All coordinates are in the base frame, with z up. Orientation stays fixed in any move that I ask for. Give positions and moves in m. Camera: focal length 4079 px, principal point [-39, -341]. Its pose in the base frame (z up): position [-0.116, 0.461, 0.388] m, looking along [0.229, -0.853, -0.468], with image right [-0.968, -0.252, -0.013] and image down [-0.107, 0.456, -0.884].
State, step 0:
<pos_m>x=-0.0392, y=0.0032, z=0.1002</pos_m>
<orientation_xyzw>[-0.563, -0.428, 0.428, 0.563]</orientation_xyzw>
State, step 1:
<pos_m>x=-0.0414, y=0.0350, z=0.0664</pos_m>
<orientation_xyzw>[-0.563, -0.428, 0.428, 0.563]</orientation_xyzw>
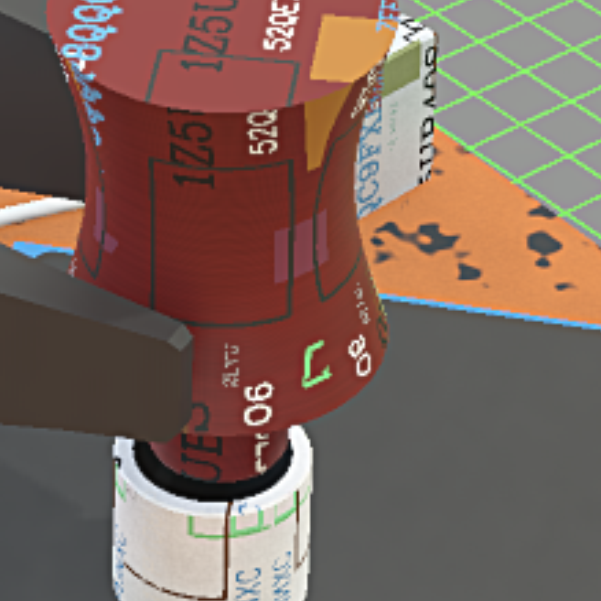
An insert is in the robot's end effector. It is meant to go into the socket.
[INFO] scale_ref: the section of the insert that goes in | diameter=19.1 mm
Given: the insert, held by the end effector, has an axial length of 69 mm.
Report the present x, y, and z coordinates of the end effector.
x=-0.0414, y=0.0350, z=0.0664
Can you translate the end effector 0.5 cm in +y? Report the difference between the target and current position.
x=0.0000, y=0.0050, z=0.0000
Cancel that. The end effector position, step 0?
x=-0.0392, y=0.0032, z=0.1002
